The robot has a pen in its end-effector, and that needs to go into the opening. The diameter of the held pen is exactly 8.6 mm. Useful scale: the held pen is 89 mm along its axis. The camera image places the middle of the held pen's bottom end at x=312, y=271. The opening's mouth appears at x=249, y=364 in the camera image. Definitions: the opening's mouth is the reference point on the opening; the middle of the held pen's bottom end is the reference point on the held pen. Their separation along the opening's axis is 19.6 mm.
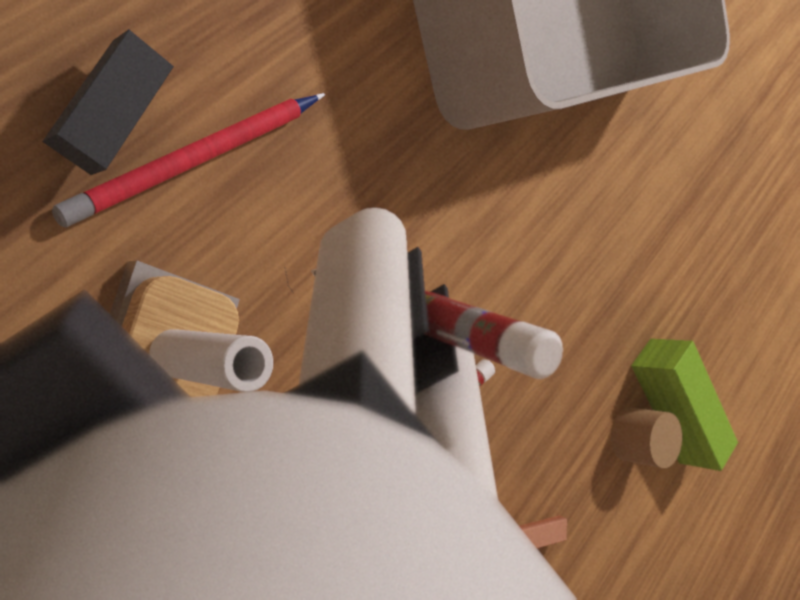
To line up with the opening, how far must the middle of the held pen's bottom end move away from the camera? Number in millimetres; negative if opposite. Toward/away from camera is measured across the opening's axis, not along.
-6.4
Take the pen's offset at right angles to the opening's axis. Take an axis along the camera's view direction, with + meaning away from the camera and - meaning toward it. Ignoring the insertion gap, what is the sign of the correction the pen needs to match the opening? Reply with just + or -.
-
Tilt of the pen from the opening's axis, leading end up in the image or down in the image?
Up
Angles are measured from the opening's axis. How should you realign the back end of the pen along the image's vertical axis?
Tilt it up
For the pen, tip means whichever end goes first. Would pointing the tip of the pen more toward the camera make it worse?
No
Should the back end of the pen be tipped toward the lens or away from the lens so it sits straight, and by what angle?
Away from the lens, 5°
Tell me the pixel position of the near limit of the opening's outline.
x=232, y=364
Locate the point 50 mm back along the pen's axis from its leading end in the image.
x=419, y=310
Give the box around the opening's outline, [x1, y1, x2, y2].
[232, 346, 265, 382]
